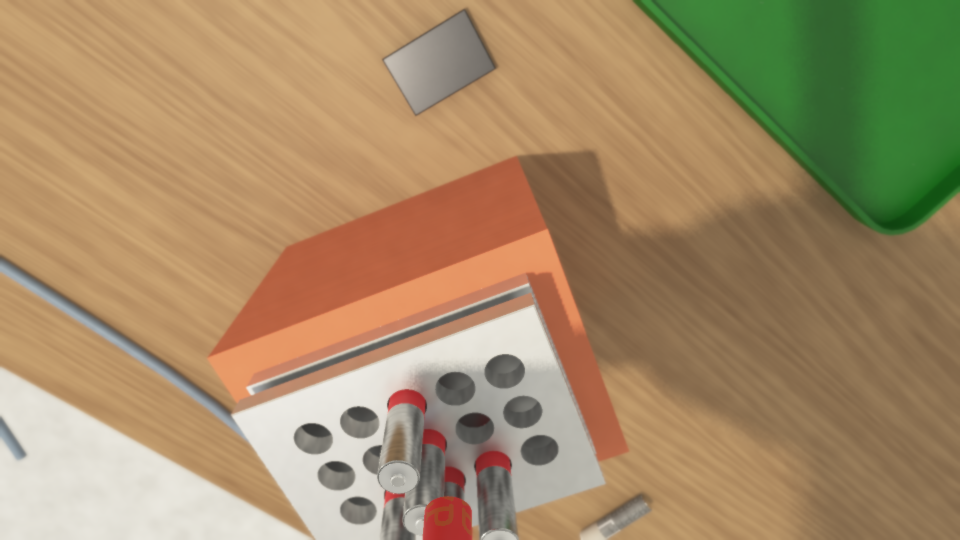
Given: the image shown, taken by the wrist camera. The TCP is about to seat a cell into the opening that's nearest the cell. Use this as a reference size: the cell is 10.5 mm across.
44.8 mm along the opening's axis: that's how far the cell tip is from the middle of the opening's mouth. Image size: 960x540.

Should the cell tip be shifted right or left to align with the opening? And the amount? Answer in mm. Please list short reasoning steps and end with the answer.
Leading end at (448, 511), opening at (455, 388)
Gap along the axis ≈ 44.8 mm
Pushed straight in, it lands at (449, 393)
Its miss has a component of 5.4 px left
Scale that way ≈ 3.48 px/mm
Offset = 5.4 / 3.48 = 1.6 mm
Answer: right, 1.6 mm
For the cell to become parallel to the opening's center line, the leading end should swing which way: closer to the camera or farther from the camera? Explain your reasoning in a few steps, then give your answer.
If it were straight, the cell would be seen about 45° from end-on
It's seen about 49° from end-on
Its rear end leans 49 - 45 = 4° farther from the camera, so its leading end points closer to the camera
Answer: farther
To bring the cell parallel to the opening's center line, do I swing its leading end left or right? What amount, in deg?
left, 1°
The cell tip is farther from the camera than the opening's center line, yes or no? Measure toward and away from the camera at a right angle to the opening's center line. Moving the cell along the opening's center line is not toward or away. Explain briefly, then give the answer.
Leading end at (448, 511), opening at (455, 388)
Gap along the axis ≈ 44.8 mm
Pushed straight in, it lands at (449, 393)
Its miss has a component of 5.0 px farther from the camera
Scale that way ≈ 2.93 px/mm
Offset = 5.0 / 2.93 = 1.7 mm
Answer: yes
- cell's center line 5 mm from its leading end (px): (447, 530)
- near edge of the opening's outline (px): (455, 371)
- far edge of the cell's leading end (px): (448, 527)
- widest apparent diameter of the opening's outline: 40 px
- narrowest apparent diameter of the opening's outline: 34 px
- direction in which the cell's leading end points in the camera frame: [-0.01, -0.47, 0.89]
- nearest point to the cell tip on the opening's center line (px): (455, 505)
